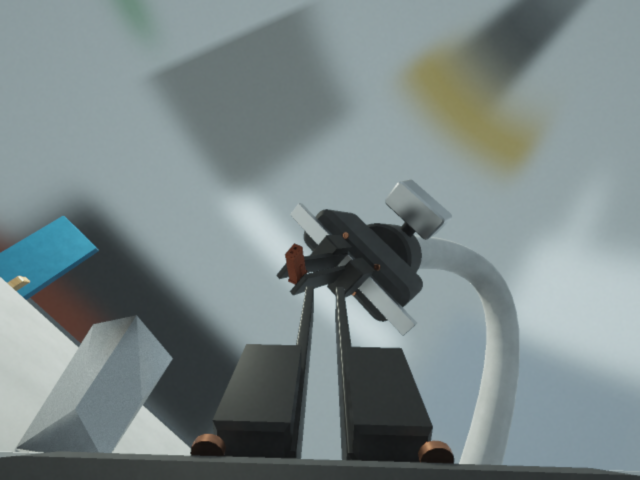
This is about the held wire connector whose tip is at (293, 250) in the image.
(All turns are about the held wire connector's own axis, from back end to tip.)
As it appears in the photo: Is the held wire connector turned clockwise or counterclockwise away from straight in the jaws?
counterclockwise

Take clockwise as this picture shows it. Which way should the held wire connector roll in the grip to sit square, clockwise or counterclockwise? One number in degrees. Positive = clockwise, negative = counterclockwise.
19

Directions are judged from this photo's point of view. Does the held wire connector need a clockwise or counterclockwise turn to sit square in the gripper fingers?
clockwise
